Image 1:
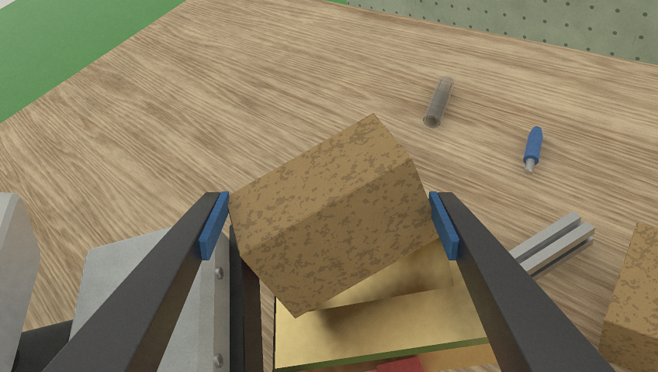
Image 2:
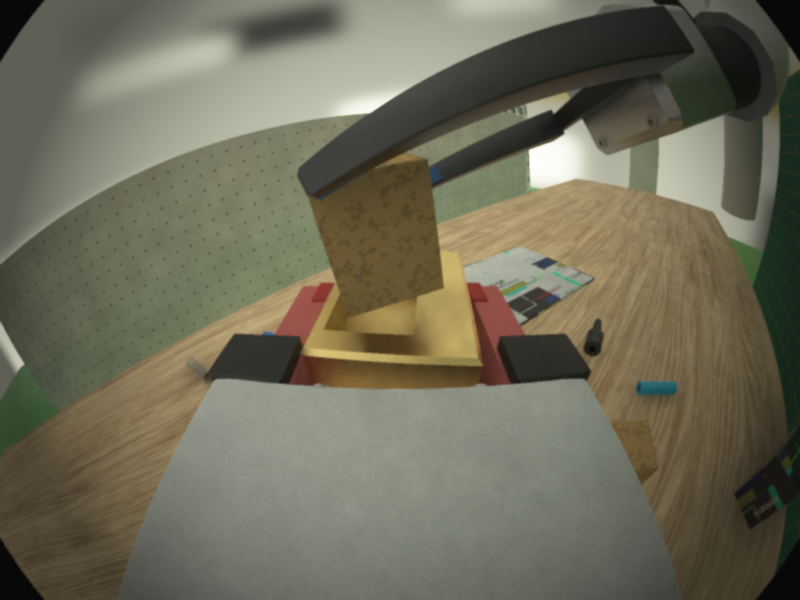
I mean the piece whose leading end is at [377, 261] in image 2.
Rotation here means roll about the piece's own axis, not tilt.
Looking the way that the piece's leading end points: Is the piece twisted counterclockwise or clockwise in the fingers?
counterclockwise
